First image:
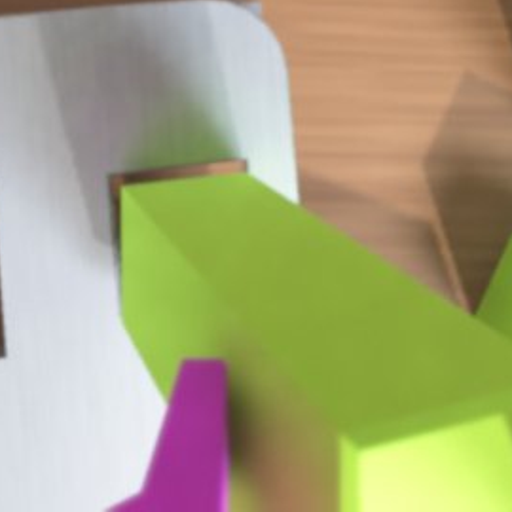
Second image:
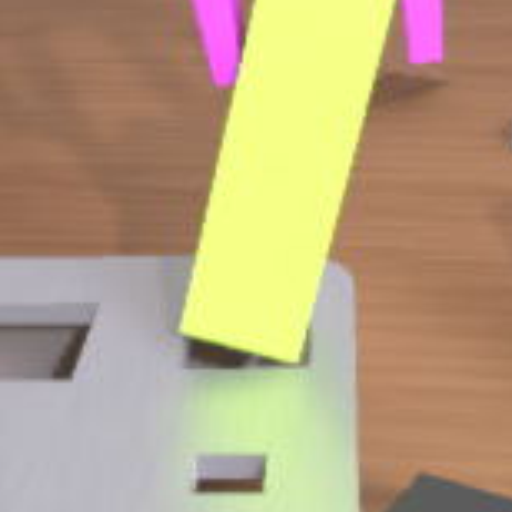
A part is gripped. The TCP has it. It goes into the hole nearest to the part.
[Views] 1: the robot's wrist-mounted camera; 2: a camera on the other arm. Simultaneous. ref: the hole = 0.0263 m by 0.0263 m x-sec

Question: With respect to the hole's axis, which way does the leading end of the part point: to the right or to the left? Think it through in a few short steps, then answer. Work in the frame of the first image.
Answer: Leading end at [184, 243]
50 mm back along its center line: [300, 367]
If it were straight, that would be at [201, 384]
The difference has a component of 100.9 px to the right
At about 7.8 px/mm, that's 100.9 / 7.8 = 12.9 mm
Its rear end leans asin(12.9 / 50) = 15° that way, so its leading end points to the left
Answer: left
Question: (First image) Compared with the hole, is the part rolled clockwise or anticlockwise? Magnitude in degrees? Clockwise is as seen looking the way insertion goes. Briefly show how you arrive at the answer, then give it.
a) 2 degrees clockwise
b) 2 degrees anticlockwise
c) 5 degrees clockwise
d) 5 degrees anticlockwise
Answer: Across its leading end, its midline runs from [126, 251] to [239, 235]
Matched to the hole, that would run from [126, 256] to [239, 230]
So it's rolled about 5° clockwise
Answer: c
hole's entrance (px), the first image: [184, 236]
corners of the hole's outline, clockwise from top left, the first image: [109, 176], [245, 160], [256, 294], [121, 313]
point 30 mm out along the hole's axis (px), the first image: [192, 302]
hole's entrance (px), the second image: [246, 337]
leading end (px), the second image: [246, 325]
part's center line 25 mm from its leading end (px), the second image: [272, 220]
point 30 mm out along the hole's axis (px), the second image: [240, 207]
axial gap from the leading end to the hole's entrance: 3.1 mm
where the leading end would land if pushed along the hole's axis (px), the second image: [246, 338]
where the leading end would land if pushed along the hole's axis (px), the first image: [184, 237]
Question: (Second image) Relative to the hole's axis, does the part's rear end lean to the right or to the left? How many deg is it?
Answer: 15 degrees right
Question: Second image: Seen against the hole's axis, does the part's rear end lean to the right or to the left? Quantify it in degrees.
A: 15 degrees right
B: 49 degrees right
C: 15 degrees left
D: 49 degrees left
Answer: A
